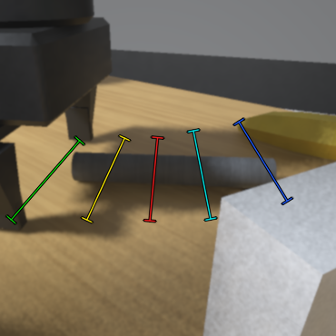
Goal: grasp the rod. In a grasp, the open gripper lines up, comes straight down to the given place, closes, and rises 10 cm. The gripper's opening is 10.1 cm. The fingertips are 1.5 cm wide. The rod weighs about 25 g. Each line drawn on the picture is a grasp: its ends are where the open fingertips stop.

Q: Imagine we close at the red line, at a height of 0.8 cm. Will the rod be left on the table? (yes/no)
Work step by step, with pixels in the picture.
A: Open fingertips: (149, 220) and (157, 137)
Way in: clear.
The fingers overlap it by 1.0 cm from their tips.
Width at the pads: 1.7 cm
Once gripped, the pads press on it head-on.
Weight: about 25 g
Center of mass: (170, 169), 1.0 cm horizontally from the middle of where it's gripped
The pads can hold that.
Answer: no
